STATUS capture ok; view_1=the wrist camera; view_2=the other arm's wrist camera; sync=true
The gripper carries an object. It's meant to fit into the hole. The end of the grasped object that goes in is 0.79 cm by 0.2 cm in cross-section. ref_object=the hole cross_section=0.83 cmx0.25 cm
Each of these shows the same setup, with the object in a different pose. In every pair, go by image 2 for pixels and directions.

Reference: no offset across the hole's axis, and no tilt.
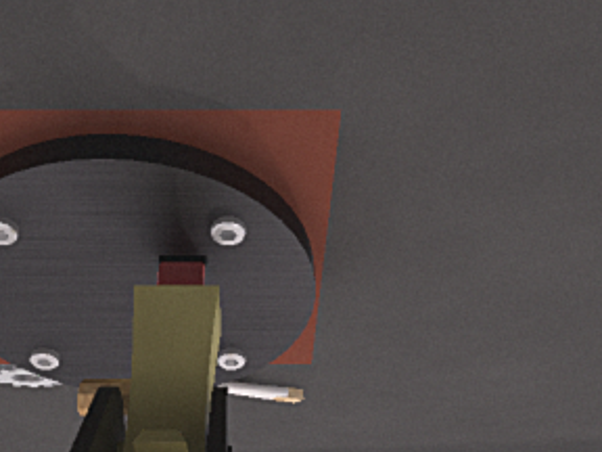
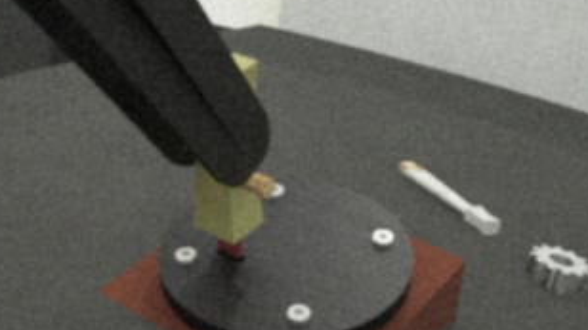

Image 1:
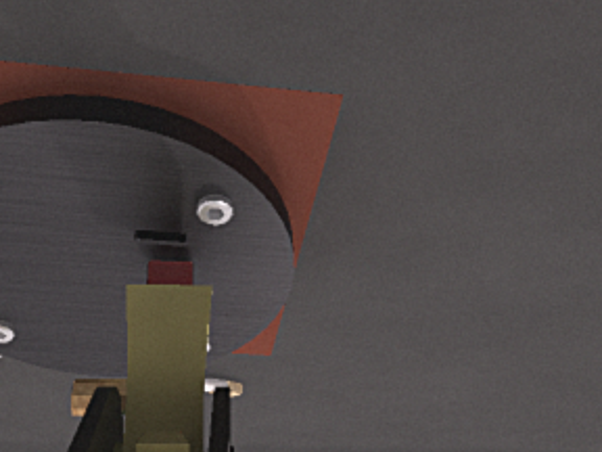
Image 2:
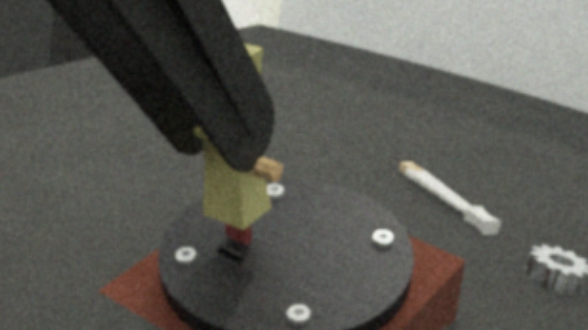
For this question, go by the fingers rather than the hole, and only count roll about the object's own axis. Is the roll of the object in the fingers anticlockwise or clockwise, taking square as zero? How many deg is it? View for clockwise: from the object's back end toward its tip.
4 degrees clockwise

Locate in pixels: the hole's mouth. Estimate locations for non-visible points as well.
[230, 254]

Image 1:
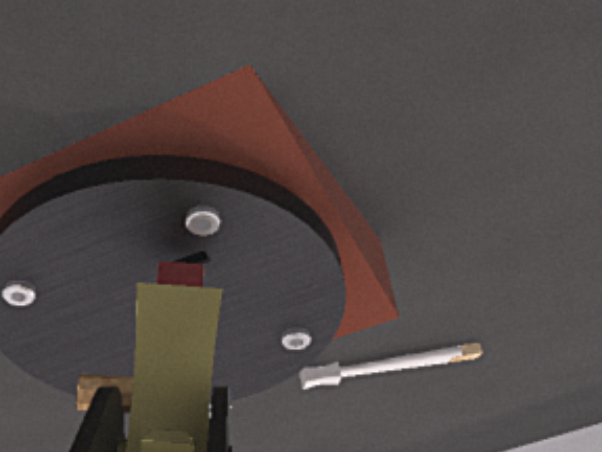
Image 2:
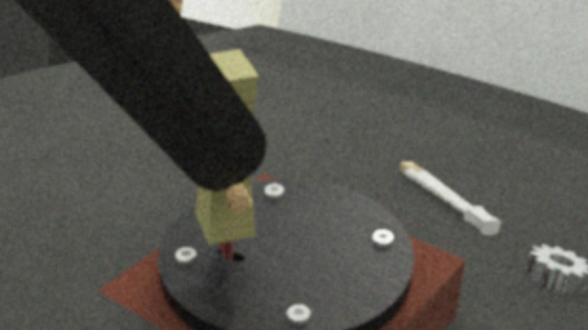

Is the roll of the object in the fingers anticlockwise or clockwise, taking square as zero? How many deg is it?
7 degrees clockwise

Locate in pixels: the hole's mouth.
[230, 254]

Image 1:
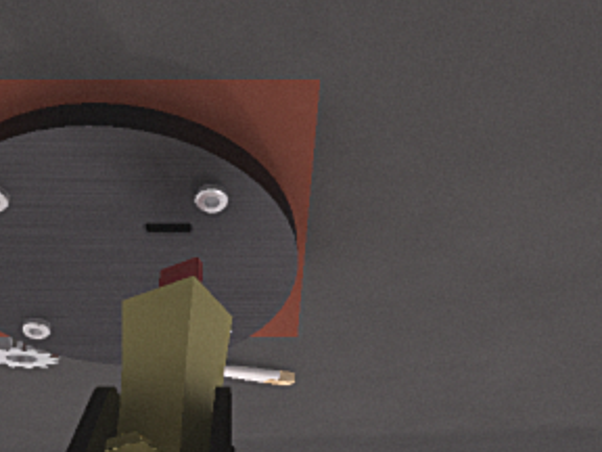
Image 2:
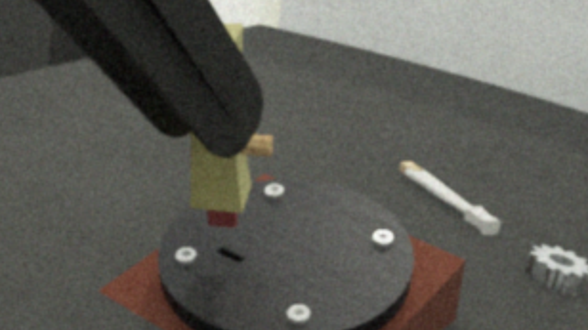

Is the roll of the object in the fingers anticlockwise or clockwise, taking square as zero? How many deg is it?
28 degrees anticlockwise

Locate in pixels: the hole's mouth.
[230, 254]

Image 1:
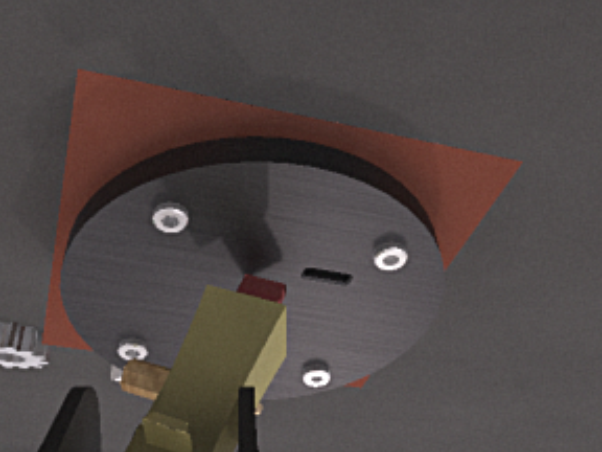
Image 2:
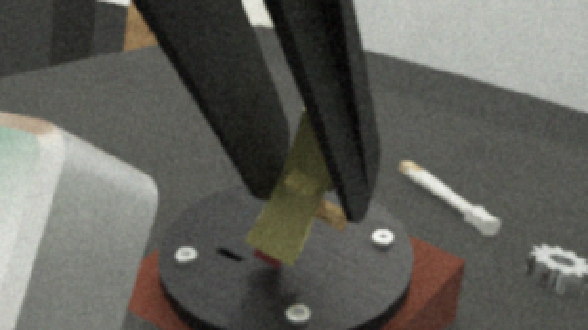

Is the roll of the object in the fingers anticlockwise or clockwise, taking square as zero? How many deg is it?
2 degrees anticlockwise

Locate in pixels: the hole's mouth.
[230, 254]

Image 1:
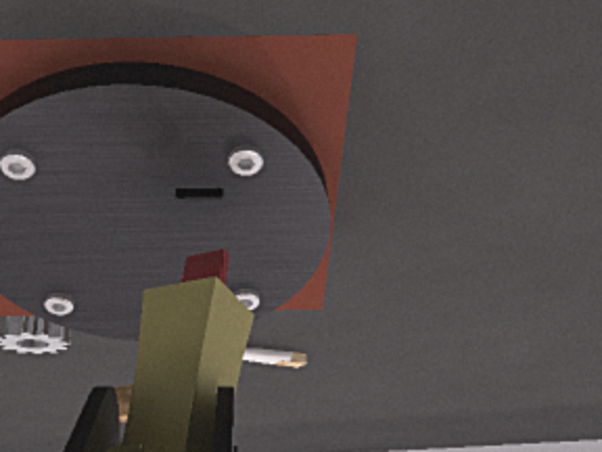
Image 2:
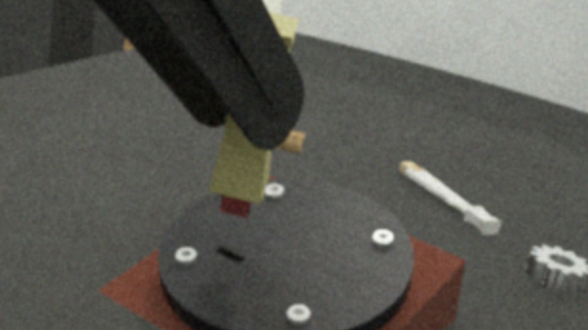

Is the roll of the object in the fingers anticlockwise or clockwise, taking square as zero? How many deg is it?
28 degrees anticlockwise

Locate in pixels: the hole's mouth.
[230, 254]
